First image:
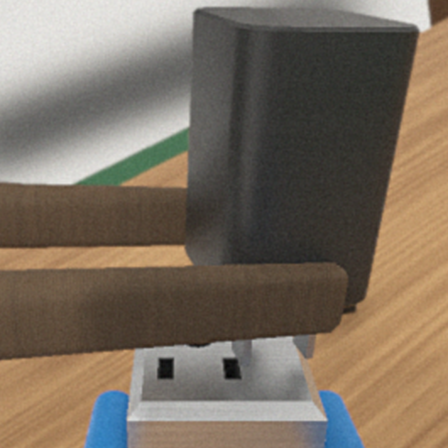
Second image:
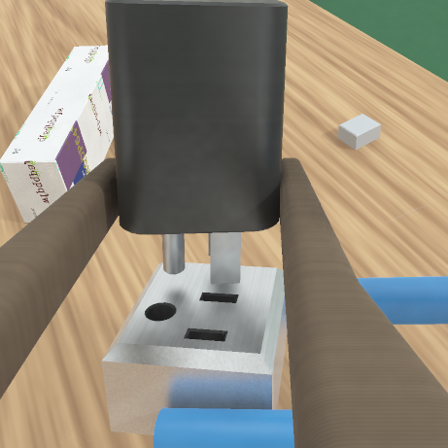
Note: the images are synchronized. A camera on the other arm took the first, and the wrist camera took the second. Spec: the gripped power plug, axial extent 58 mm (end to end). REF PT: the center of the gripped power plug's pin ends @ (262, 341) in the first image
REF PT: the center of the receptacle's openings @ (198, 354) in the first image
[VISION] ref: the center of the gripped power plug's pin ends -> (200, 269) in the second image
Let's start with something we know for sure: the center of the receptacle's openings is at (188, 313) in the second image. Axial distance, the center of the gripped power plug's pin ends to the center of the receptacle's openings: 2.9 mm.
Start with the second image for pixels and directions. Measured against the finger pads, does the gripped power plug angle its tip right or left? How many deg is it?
2° left

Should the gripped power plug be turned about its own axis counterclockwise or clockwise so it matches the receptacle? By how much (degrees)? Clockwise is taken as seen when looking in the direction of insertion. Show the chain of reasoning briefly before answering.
Across its tip, its midline runs from (163, 270) to (237, 267)
Matched to the receptacle, that would run from (165, 266) to (236, 272)
So it's rolled about 14° counterclockwise
Answer: 14° clockwise

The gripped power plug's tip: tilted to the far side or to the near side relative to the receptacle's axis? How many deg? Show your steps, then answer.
Tip at (200, 269)
50 mm back along its center line: (198, 41)
If it were straight, that would be at (188, 42)
The difference has a component of 0.7 px to the far side
At about 0.71 px/mm, that's 0.7 / 0.71 = 1.0 mm
Its tail end leans asin(1.0 / 50) = 1° that way, so its tip points to the near side
Answer: 1° to the near side

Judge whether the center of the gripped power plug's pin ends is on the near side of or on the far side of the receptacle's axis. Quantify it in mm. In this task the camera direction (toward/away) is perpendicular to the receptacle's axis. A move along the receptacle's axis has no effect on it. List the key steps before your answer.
The second image: tip at (200, 269), receptacle at (188, 313)
The first image: tip at (262, 341), receptacle at (198, 354)
Let g be the gap along the axis, d the offset away from the second image's camera, and s the offset to the right in the second image
s ≈ 3.1 mm
In the second image it looks 9.4 mm out along the axis: 0.82 g + 0.57 d - 0.01 s = 9.4
In the first image it looks 12.6 mm across the axis (right is positive): 0.95 d + 0.3 s = 12.6
Solving: g = 3.0 mm, d = 12.3 mm
Answer: 12.3 mm to the far side

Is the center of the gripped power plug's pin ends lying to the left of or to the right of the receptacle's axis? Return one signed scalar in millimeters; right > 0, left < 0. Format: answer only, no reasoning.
3.1

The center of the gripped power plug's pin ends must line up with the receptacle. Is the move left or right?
Left

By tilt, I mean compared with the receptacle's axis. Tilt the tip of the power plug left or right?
Right

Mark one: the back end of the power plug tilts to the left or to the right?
right
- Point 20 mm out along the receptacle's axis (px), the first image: (199, 262)
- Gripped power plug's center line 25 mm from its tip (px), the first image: (275, 222)
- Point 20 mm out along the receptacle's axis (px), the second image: (182, 225)
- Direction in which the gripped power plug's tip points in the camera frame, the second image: [-0.03, 0.94, 0.33]
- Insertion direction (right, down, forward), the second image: [0.00, 0.93, 0.36]
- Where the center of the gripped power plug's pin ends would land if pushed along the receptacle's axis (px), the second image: (201, 280)
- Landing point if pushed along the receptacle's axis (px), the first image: (261, 353)

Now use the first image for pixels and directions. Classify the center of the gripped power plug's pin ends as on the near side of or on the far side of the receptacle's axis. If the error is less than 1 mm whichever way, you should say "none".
Far side

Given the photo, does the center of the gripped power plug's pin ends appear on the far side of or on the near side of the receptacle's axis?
Far side

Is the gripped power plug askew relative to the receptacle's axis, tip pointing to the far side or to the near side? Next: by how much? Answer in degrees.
2° to the far side
